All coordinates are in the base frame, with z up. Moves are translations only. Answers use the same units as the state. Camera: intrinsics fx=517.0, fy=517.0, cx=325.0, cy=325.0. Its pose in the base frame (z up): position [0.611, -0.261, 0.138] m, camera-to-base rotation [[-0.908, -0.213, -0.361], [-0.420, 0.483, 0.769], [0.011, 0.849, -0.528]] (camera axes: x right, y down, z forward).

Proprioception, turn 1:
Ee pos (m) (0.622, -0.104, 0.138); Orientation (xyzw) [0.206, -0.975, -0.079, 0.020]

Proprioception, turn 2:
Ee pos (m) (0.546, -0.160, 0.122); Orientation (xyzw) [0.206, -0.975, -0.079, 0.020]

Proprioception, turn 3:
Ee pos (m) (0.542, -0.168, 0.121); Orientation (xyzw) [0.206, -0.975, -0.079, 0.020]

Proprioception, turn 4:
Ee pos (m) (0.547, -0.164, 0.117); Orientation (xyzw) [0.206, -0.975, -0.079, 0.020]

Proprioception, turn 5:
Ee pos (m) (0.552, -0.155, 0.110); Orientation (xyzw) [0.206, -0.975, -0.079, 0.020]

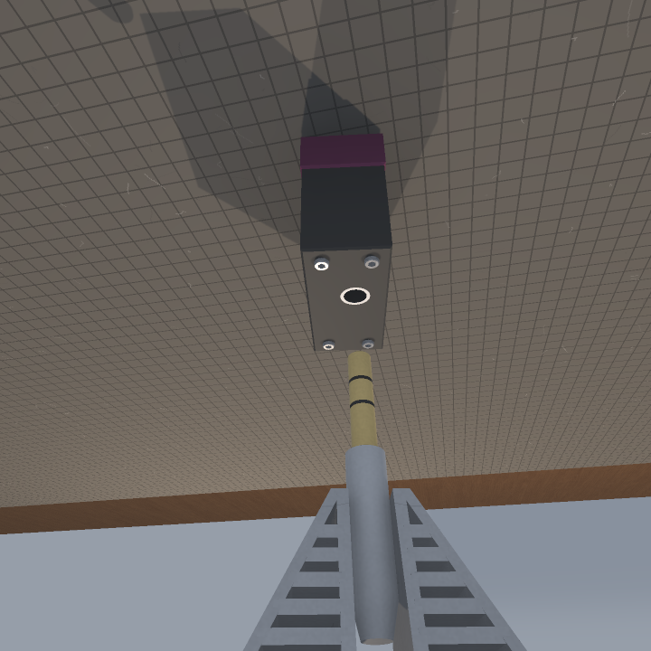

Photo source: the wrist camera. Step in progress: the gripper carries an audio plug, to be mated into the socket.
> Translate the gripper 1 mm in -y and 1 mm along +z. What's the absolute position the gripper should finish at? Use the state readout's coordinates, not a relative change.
(0.552, -0.156, 0.111)
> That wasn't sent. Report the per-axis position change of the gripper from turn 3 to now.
(0.010, 0.013, -0.011)
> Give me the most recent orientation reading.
[0.206, -0.975, -0.079, 0.020]
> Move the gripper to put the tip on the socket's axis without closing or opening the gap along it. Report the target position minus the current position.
(-0.001, 0.002, 0.000)
